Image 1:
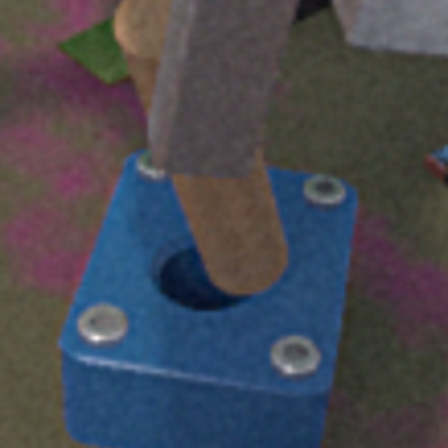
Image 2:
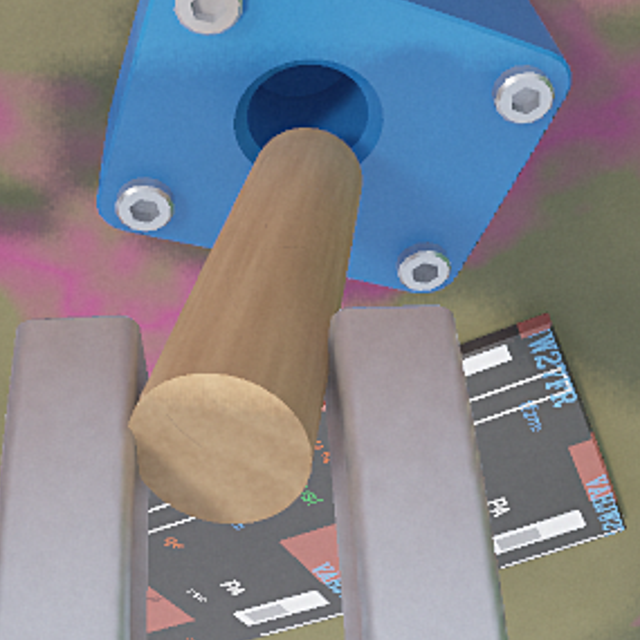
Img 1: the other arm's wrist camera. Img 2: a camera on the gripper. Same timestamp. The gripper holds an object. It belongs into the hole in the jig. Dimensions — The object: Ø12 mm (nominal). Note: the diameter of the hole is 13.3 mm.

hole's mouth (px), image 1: [205, 270]
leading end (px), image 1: [247, 258]
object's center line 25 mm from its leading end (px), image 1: [213, 154]
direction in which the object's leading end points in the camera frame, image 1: [0.12, 0.53, 0.84]
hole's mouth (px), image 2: [309, 123]
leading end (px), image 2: [307, 179]
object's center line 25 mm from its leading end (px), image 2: [274, 278]
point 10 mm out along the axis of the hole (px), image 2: [317, 177]
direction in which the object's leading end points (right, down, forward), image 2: [0.17, -0.56, 0.81]
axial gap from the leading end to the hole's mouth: 2.2 mm
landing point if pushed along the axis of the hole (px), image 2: [306, 167]
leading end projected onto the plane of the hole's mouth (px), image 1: [246, 269]

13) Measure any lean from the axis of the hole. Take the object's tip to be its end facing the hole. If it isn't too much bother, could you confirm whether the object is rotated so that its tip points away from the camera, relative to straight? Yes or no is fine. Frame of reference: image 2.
Yes

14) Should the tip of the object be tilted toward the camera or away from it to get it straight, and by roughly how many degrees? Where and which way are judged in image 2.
Toward the camera, 18°

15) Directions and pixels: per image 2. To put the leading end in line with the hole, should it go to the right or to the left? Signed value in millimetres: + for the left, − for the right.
-1.0

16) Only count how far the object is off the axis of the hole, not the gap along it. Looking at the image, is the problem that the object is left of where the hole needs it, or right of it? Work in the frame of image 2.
It's left of it.

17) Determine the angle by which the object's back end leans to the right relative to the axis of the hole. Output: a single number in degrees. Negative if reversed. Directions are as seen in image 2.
-9

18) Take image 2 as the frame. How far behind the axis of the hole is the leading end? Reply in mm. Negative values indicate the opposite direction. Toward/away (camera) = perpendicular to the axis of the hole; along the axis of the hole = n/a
5.9

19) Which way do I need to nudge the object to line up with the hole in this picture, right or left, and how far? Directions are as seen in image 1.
Left, 5.9 mm
